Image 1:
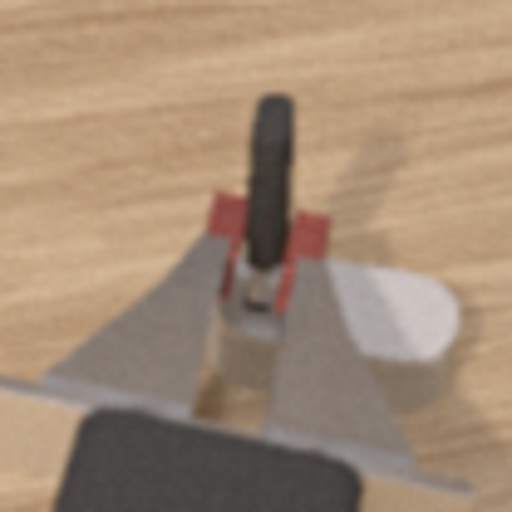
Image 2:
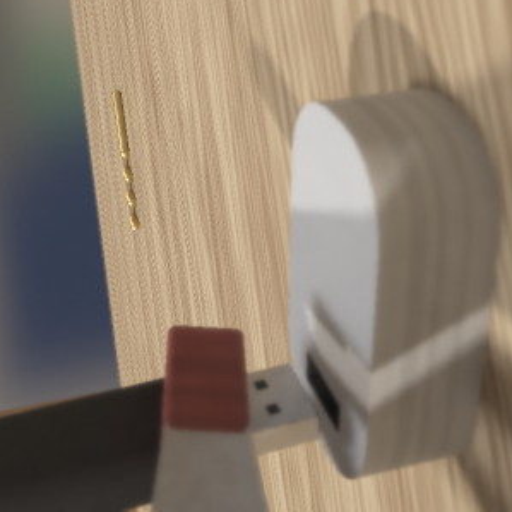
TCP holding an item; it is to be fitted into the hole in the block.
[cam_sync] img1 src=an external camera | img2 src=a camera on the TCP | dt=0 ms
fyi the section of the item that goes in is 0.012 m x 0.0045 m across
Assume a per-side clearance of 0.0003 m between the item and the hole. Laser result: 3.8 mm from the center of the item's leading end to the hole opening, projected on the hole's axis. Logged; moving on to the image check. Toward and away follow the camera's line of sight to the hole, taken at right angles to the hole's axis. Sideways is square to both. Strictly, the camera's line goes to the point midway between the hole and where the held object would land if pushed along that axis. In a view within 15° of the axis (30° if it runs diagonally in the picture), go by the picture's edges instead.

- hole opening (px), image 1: [260, 292]
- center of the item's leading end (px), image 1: [264, 286]
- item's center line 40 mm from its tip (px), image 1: [272, 150]
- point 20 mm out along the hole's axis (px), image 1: [268, 226]
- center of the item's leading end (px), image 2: [304, 399]
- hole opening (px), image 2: [322, 391]
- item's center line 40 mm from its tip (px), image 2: [31, 470]
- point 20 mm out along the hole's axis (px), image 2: [194, 418]
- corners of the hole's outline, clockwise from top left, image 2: [307, 351], [340, 405], [338, 434], [306, 378]
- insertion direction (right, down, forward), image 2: [0.97, -0.12, 0.23]
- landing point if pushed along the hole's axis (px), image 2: [328, 394]
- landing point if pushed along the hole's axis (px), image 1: [263, 298]
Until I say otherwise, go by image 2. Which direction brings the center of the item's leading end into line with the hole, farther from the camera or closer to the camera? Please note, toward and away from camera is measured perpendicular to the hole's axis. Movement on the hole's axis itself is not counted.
farther
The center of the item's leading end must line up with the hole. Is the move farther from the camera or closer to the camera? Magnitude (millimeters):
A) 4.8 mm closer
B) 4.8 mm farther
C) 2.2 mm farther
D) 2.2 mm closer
C
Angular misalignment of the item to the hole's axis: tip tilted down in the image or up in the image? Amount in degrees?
up, 2°
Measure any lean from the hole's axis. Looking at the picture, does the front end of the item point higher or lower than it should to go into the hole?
higher
